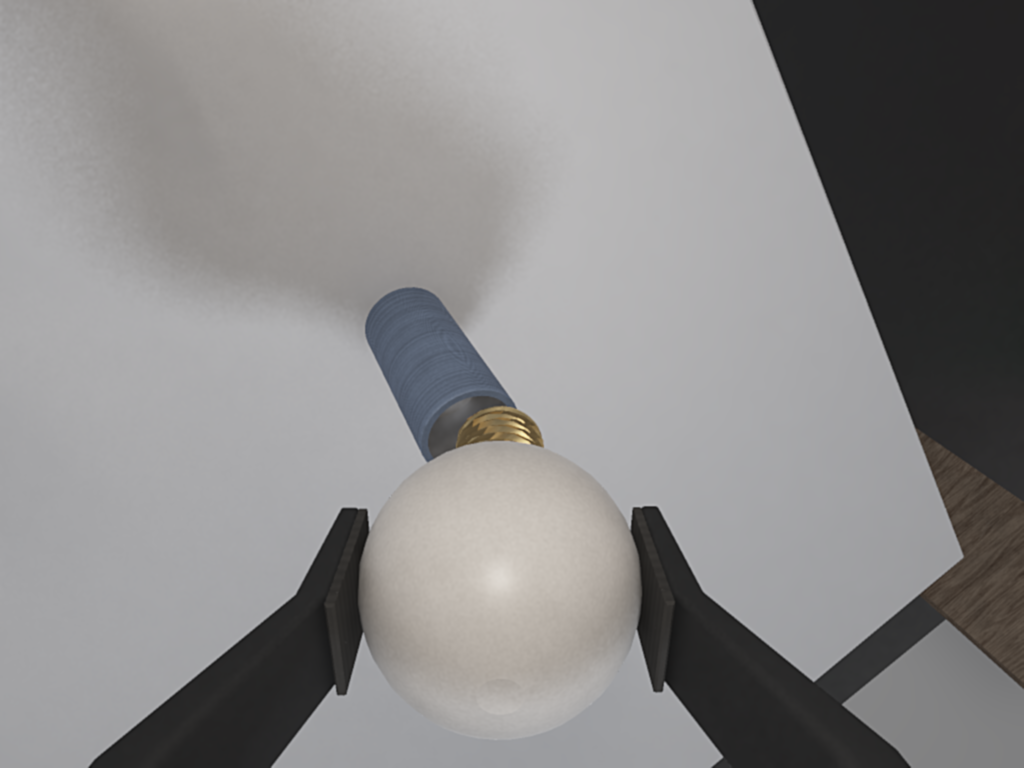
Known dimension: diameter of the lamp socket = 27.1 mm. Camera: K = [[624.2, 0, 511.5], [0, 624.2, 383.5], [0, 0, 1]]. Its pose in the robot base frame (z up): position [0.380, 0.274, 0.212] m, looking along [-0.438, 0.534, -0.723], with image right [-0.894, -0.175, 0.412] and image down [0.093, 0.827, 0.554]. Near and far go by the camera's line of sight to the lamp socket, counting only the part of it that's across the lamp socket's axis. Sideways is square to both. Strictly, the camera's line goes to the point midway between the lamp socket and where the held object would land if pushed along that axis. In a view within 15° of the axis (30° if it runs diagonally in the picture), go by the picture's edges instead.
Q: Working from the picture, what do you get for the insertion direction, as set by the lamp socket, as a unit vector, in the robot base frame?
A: [0.00, 0.00, -1.00]
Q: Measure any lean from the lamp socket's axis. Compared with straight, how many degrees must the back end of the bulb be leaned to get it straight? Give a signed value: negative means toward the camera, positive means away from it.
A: +23°
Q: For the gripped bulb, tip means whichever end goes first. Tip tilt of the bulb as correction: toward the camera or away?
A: As correction, the tip should be tilted 23° toward the camera.
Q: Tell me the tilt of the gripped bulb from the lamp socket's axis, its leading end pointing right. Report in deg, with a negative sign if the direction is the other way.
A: 15
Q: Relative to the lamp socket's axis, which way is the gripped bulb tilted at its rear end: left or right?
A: Left
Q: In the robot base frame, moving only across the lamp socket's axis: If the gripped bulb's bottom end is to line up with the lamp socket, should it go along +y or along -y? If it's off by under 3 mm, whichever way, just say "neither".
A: neither
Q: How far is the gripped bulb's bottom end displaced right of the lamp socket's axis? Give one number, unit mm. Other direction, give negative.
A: 6
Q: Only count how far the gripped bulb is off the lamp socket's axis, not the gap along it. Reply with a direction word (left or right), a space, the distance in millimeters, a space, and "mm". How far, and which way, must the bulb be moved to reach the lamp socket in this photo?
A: left 6 mm
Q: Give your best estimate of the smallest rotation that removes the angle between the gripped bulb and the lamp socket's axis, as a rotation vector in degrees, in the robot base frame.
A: [-10, -25, 0]
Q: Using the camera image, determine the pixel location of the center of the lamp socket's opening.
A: (470, 432)
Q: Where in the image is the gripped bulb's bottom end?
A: (500, 443)
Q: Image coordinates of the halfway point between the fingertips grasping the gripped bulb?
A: (500, 547)
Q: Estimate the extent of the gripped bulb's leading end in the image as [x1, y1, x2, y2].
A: [460, 407, 540, 478]
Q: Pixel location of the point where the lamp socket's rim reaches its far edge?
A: (487, 458)
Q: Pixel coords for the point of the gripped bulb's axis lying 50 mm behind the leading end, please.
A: (500, 551)
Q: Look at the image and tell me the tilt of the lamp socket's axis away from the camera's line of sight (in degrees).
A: 45°
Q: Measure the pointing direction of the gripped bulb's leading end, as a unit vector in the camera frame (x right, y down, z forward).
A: [-0.02, -0.39, 0.92]
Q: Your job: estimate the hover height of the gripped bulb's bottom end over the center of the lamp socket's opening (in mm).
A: 8 mm
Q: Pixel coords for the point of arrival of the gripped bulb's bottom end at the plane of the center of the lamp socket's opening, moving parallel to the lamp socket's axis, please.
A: (489, 426)
